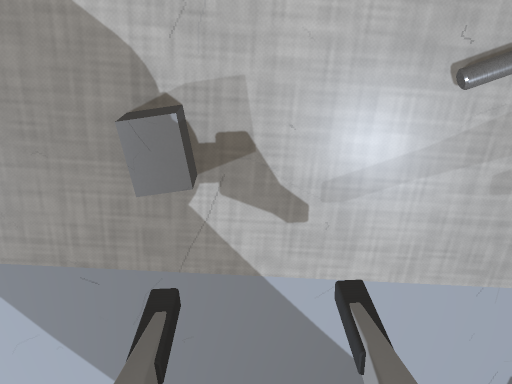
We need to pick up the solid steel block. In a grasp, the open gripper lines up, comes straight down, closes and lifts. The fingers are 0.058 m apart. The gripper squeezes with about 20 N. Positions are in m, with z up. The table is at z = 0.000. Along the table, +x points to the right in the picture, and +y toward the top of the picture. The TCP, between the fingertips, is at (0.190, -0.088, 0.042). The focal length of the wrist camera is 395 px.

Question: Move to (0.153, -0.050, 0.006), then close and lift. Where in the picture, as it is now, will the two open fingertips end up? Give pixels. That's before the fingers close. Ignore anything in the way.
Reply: (97, 169) and (236, 163)

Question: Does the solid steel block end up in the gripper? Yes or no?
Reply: Yes

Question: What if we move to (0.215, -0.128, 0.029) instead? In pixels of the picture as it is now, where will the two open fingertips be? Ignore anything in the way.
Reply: (247, 350) and (376, 344)
